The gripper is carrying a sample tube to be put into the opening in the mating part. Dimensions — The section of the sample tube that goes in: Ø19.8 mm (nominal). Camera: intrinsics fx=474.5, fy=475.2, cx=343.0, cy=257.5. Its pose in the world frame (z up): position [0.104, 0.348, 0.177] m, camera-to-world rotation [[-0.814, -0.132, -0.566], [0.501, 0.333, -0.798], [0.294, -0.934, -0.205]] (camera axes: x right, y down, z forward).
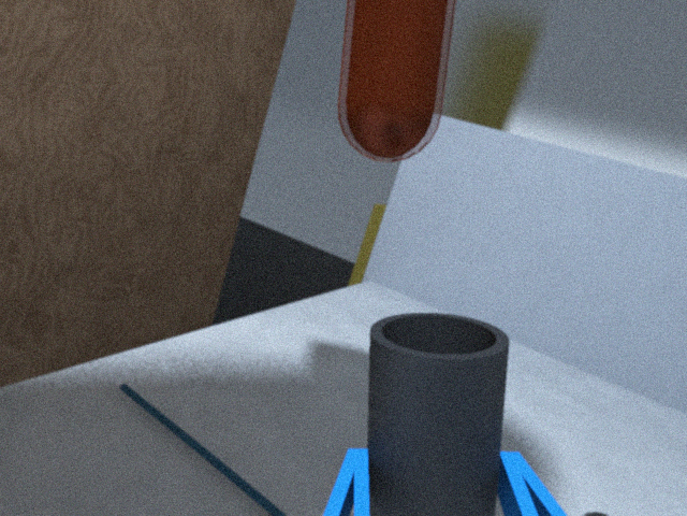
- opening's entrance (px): [437, 332]
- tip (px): [383, 161]
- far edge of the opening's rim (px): [435, 315]
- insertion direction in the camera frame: [-0.01, 0.98, 0.19]
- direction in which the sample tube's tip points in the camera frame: [-0.10, 0.98, 0.16]
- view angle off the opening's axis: 71°
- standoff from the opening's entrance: 30.5 mm
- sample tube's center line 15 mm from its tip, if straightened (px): [386, 79]
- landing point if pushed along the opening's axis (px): [379, 312]
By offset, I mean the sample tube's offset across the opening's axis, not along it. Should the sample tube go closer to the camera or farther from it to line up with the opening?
Closer
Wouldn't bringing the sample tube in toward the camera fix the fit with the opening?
Yes
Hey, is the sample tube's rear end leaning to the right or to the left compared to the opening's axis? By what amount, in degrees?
5° right
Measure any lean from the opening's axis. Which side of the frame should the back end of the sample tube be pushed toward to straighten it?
Left
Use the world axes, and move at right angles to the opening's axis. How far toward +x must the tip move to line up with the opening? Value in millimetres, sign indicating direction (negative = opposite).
-1.6
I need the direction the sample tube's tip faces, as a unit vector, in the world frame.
[-0.14, 0.15, -0.98]
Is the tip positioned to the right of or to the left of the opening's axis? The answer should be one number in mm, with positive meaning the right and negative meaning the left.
-11.2
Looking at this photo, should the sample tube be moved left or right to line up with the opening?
It should be moved right.
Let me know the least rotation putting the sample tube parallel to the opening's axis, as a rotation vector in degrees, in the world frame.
[2, 5, 0]
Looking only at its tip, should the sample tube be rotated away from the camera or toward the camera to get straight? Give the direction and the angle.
Away from the camera, 2°
